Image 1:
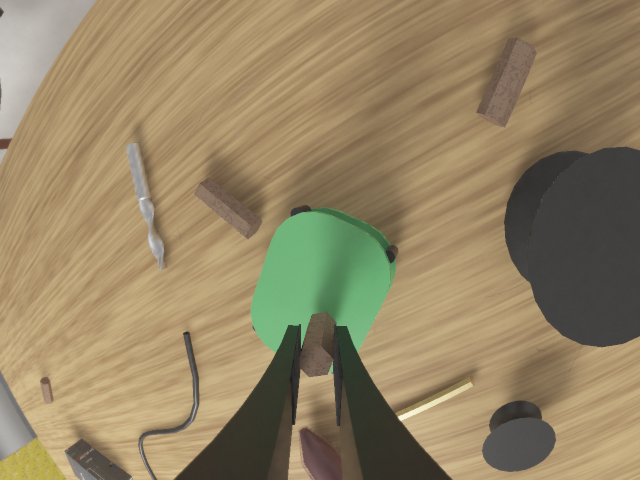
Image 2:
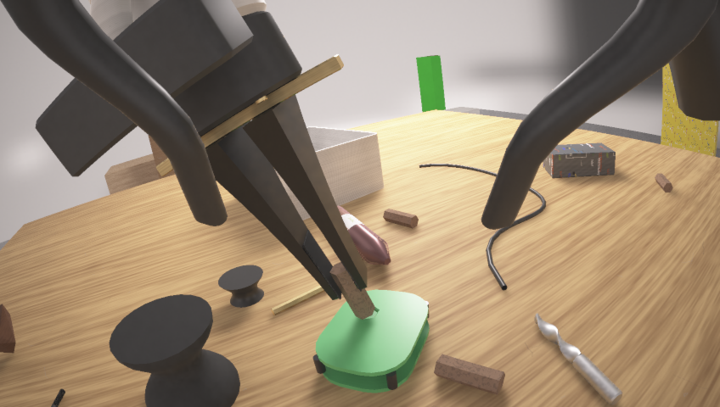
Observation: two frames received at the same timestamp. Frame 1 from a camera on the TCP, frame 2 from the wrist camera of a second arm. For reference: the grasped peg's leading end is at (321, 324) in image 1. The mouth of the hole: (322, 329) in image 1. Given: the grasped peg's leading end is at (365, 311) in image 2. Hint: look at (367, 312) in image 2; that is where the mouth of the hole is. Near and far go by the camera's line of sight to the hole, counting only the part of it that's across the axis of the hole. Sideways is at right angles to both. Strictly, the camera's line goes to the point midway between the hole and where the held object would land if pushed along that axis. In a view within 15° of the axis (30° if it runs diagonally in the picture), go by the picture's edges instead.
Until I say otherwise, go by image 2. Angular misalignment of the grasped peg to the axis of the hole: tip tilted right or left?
right
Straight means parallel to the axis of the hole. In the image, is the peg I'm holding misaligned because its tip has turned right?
Yes
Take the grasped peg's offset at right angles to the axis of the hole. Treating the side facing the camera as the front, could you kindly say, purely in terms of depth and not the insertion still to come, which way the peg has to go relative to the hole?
Toward the back
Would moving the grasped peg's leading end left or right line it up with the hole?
right
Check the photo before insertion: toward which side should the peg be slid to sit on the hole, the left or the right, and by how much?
The right, 1.0 mm
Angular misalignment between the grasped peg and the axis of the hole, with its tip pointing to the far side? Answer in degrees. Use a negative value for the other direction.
2
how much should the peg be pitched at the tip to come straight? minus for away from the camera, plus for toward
+2°
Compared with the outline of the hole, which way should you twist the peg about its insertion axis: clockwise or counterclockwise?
Twist it clockwise.
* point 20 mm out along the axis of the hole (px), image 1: (304, 352)
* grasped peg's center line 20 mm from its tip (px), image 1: (318, 345)
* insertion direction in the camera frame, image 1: [0.34, -0.20, 0.92]
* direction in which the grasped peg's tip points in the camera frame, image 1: [0.07, -0.15, 0.99]
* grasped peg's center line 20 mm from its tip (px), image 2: (350, 285)
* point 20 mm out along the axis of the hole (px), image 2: (362, 282)
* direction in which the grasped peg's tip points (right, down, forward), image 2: [0.40, 0.83, 0.38]
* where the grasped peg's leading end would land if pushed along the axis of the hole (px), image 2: (366, 315)
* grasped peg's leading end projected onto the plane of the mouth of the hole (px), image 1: (324, 322)
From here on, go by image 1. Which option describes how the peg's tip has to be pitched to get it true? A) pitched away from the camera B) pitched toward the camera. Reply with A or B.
B
